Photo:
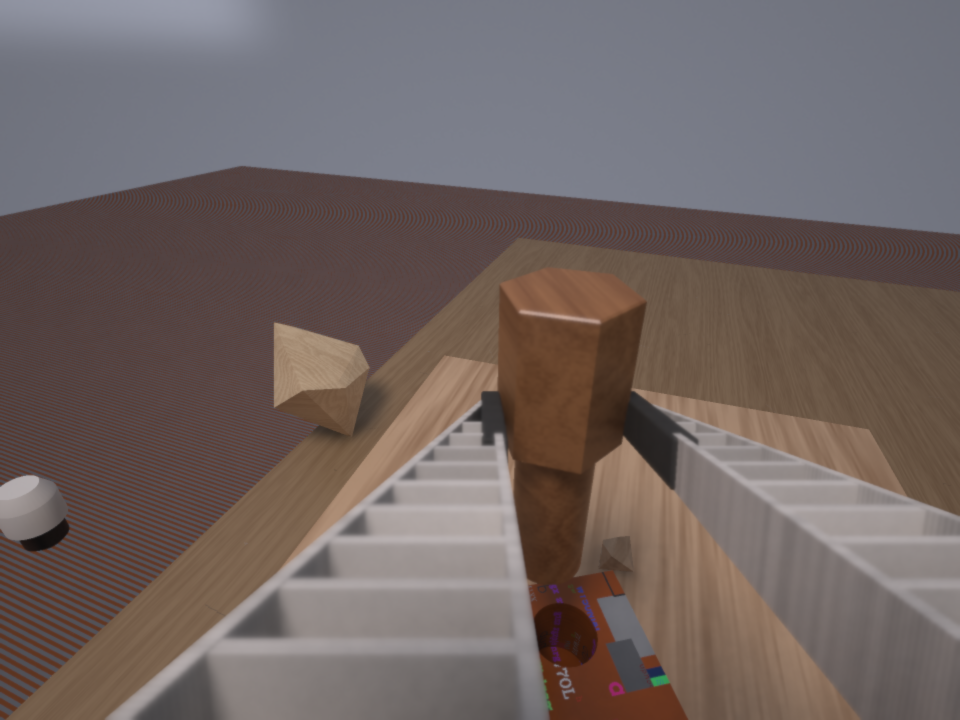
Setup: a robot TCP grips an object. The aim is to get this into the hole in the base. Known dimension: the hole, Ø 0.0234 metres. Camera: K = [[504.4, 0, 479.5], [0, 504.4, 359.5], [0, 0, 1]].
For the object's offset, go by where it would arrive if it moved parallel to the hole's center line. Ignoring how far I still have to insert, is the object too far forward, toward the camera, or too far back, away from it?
It's too far back.
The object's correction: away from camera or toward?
Toward the camera.
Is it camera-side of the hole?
No.
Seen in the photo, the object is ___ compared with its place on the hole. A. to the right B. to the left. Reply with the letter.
B
